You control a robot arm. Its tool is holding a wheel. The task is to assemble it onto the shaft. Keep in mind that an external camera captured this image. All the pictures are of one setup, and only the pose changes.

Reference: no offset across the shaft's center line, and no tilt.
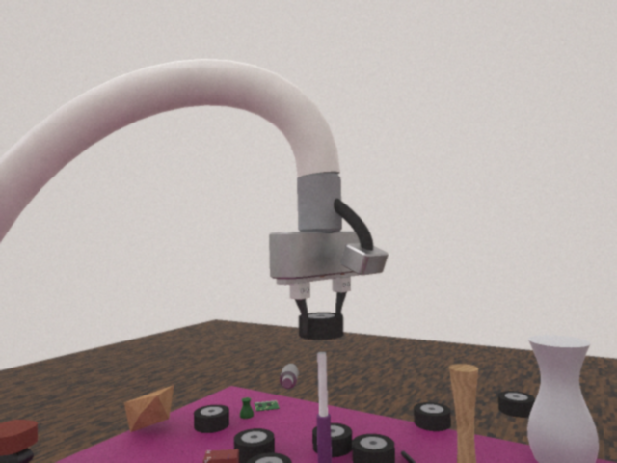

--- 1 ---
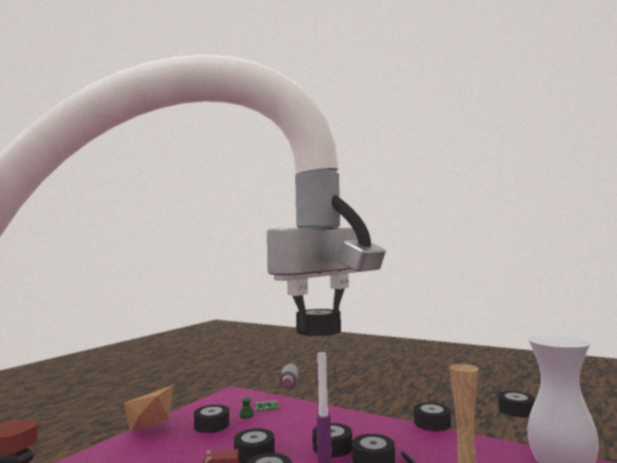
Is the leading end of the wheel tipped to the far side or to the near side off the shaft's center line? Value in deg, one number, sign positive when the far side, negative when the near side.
0
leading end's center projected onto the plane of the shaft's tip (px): (319, 352)

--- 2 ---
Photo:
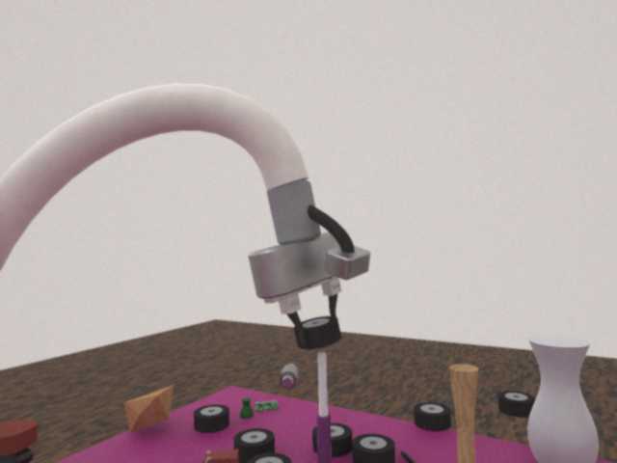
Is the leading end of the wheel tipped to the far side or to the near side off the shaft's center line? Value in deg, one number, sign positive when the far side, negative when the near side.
4
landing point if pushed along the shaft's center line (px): (320, 353)

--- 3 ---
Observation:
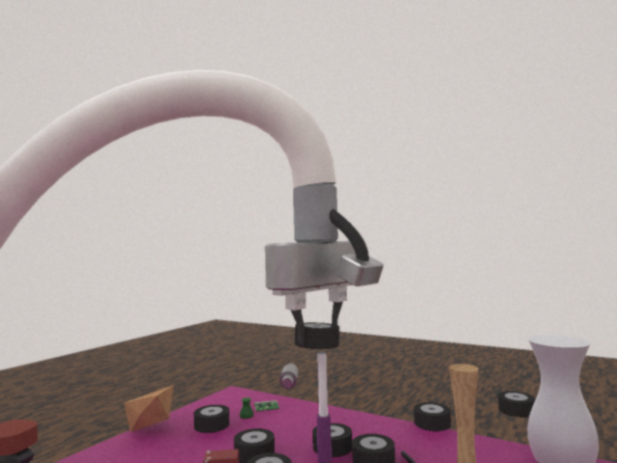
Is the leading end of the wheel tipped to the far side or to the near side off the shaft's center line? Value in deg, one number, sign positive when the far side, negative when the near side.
-3
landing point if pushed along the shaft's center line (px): (316, 352)

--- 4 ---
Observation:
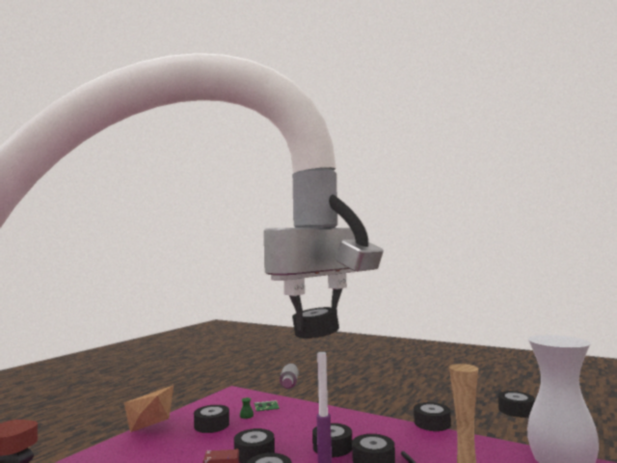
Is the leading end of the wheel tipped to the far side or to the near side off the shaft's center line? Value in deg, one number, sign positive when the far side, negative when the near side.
3
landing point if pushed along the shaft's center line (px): (317, 353)

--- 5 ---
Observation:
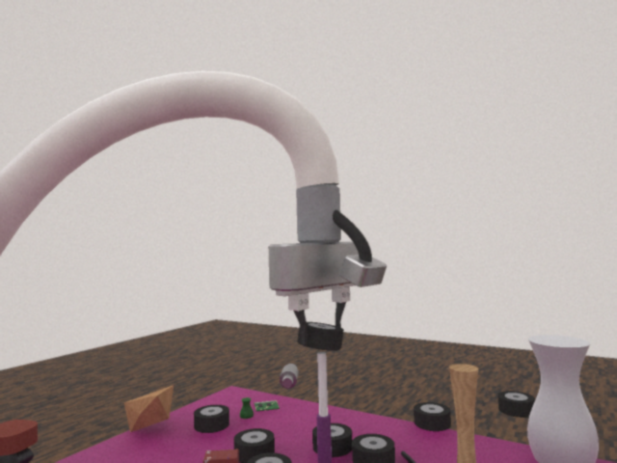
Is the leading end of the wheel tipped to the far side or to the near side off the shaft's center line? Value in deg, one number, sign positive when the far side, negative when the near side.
-3
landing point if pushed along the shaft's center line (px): (319, 352)
